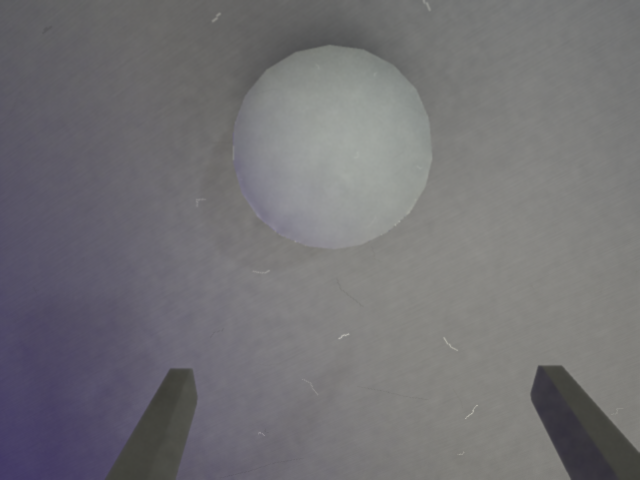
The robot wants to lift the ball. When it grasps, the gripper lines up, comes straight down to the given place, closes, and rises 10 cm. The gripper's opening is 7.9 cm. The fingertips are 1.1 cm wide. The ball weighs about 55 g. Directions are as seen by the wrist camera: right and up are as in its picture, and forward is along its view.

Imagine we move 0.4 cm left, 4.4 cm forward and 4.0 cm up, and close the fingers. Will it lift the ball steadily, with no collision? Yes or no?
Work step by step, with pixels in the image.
Open fingertips: [219, 220] and [458, 218]
Their height above the table: 1.9 cm
Way in: clear.
The fingers overlap it by 2.8 cm from their tips.
They meet a corner or a slope.
That's too steep for friction to hold.
Answer: No
